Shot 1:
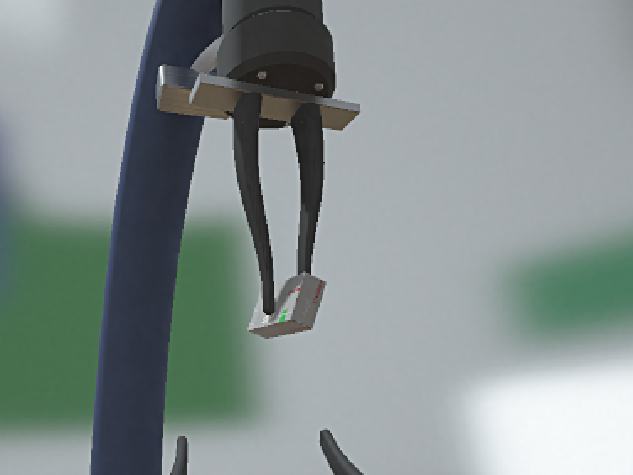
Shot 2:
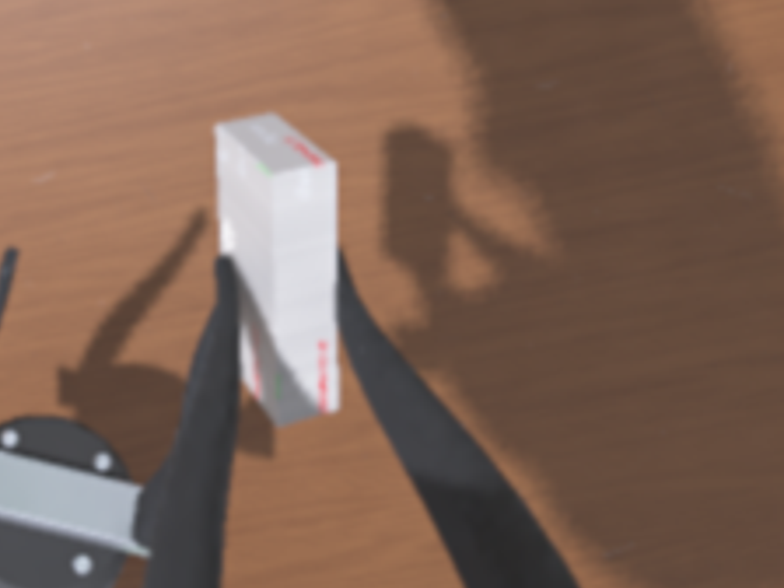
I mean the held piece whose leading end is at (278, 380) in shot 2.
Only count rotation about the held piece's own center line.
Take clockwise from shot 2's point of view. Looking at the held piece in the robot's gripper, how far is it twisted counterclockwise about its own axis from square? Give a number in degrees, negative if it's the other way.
20
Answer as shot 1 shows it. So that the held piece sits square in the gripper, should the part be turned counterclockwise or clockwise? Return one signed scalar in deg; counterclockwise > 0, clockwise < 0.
20
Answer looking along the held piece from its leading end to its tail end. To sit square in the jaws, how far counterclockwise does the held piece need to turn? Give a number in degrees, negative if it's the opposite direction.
20
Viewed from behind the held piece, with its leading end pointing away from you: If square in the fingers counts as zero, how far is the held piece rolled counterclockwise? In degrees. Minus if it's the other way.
20
